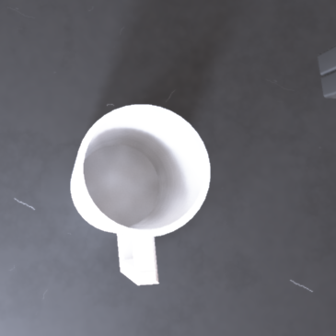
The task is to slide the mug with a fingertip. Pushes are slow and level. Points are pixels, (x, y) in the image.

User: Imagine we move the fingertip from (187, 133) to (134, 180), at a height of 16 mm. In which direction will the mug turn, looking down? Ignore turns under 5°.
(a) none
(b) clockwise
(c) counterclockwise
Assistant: a
